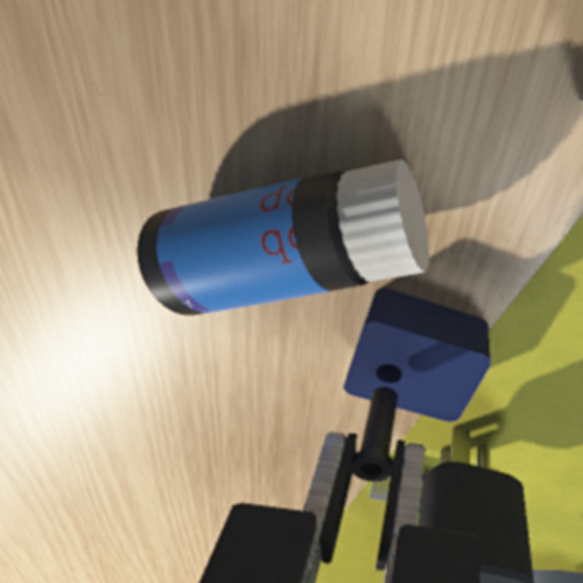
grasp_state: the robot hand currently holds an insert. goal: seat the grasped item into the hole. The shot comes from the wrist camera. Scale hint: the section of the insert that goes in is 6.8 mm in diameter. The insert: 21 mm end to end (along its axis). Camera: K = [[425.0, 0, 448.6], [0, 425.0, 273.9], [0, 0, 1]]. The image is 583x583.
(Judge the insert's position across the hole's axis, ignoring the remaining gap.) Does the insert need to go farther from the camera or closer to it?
Closer to the camera, by 1.6 mm.
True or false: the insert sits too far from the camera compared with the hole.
True
